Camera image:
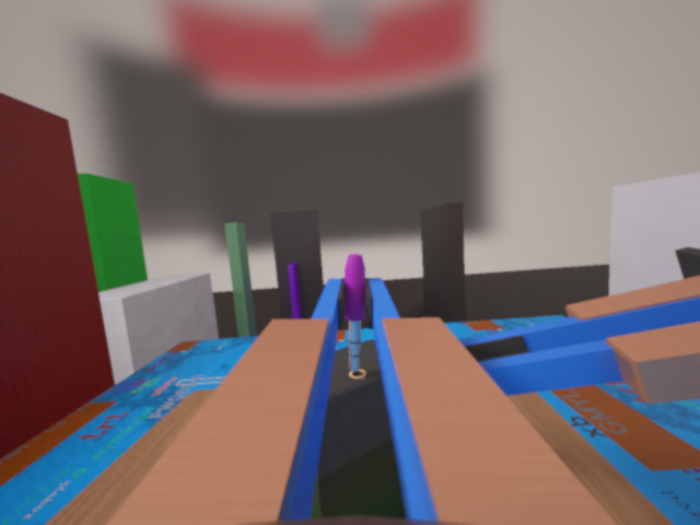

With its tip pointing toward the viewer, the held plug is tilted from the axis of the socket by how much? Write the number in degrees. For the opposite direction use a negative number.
-5

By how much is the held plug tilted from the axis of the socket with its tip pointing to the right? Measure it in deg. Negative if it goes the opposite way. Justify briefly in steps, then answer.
Tip at (354, 369)
50 mm back along its center line: (355, 279)
If it were straight, that would be at (348, 278)
The difference has a component of 6.9 px to the right
At about 1.96 px/mm, that's 6.9 / 1.96 = 3.5 mm
Its top leans asin(3.5 / 50) = 4° that way, so its tip points to the left
Final answer: -4
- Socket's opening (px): (357, 373)
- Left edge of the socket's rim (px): (351, 374)
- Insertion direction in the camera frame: [0.07, 0.99, 0.11]
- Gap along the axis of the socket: 4.5 mm
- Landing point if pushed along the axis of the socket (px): (355, 377)
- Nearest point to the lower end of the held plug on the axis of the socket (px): (357, 366)
